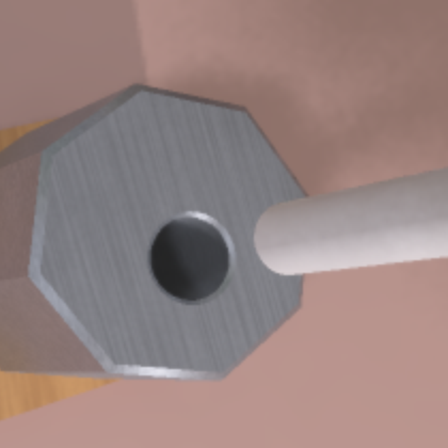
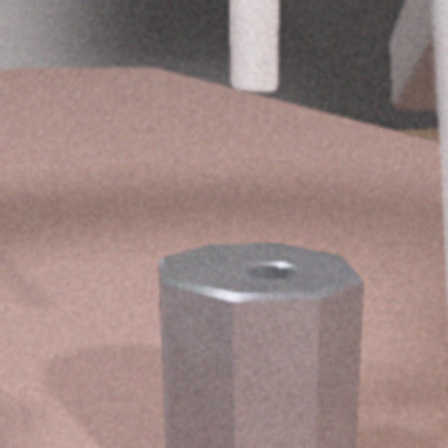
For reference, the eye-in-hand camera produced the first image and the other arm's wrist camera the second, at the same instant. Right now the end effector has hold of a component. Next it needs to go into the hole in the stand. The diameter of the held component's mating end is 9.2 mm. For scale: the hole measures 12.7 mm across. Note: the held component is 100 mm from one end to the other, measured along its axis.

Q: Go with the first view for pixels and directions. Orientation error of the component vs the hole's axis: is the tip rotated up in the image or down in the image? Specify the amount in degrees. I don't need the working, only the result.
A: 0°

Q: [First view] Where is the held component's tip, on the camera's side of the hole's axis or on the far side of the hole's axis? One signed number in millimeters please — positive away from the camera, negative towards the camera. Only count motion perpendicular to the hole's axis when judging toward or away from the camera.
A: -4

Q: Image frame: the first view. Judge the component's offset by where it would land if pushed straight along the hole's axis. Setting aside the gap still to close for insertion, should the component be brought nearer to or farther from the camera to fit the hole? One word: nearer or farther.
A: farther

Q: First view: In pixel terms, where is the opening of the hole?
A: (192, 258)

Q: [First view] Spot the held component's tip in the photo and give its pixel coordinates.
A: (284, 239)

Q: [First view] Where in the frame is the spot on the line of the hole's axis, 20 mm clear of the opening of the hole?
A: (251, 248)

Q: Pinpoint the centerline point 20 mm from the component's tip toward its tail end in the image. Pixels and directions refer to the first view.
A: (365, 225)

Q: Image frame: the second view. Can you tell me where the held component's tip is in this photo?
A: (254, 88)

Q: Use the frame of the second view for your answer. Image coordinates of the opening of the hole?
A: (271, 270)

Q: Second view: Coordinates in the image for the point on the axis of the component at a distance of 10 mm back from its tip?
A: (254, 34)

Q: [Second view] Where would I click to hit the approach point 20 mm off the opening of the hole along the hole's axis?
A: (272, 175)

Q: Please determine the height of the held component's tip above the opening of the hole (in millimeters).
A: 37

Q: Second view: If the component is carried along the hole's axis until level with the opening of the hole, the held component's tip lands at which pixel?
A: (254, 271)

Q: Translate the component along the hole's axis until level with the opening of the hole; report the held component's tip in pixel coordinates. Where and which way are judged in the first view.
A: (167, 258)
